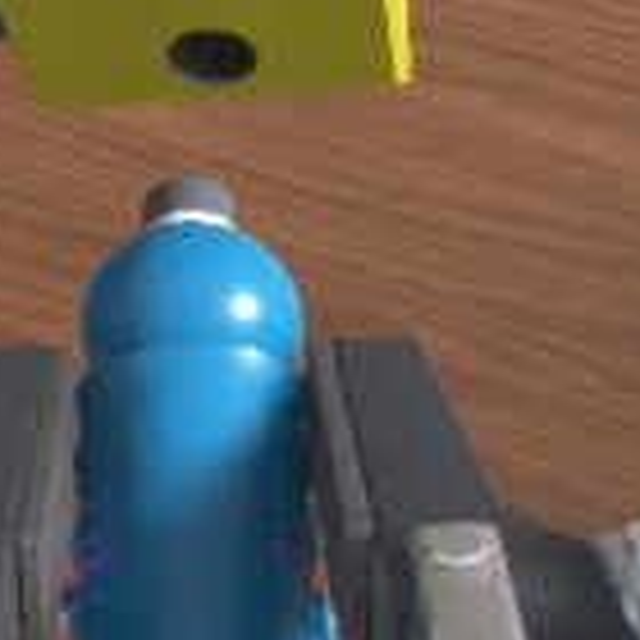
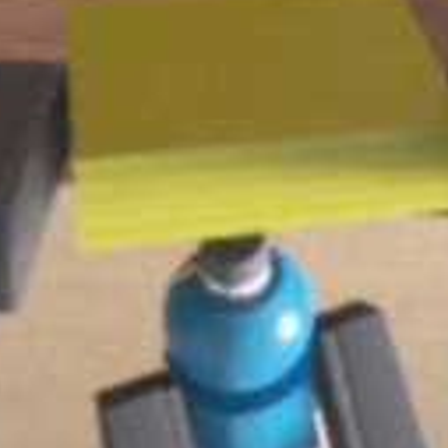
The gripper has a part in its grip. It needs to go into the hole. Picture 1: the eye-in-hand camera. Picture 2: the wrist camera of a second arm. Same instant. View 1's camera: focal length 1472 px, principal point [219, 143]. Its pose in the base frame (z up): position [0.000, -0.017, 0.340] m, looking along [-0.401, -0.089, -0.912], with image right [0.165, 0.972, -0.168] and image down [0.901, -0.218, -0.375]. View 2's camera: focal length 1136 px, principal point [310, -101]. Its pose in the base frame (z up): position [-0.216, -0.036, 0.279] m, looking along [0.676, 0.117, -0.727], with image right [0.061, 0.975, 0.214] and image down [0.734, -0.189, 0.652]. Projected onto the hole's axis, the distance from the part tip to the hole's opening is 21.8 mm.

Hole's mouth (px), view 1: [212, 58]
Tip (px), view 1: [188, 200]
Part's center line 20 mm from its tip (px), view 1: [191, 358]
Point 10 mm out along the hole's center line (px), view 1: [208, 124]
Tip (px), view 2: [233, 239]
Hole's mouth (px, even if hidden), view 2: [245, 117]
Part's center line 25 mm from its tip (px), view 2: [239, 350]
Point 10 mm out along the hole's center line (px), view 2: [243, 170]
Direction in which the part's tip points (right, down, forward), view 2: [-0.01, -0.87, -0.50]
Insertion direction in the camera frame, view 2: [0.06, -0.88, -0.48]
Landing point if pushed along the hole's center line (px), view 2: [236, 127]
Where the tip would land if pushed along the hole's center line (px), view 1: [196, 49]
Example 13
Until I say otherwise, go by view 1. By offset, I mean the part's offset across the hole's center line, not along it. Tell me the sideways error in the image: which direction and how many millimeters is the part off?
Left, 2 mm
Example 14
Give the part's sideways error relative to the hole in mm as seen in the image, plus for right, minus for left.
-2 mm
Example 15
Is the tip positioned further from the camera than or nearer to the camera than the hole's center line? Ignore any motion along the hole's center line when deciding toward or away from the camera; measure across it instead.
Nearer
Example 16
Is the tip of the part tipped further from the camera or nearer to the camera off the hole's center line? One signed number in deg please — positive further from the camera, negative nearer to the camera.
0
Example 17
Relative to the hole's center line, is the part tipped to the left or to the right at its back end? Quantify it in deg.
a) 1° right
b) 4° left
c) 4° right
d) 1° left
c
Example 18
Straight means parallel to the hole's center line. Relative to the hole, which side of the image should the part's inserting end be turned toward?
Right
